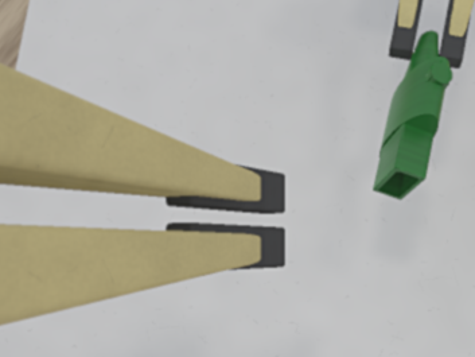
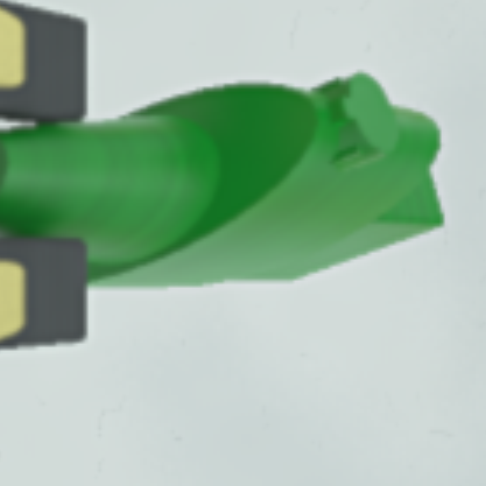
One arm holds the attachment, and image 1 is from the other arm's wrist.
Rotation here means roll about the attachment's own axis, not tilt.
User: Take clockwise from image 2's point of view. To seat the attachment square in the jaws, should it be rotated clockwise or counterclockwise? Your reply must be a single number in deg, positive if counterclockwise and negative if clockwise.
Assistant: -18
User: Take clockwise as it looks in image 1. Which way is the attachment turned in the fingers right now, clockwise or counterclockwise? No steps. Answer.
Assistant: Clockwise
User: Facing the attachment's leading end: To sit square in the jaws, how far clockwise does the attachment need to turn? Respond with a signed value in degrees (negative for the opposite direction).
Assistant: -18
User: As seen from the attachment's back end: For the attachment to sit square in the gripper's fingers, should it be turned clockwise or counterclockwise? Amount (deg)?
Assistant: Clockwise, 18 degrees
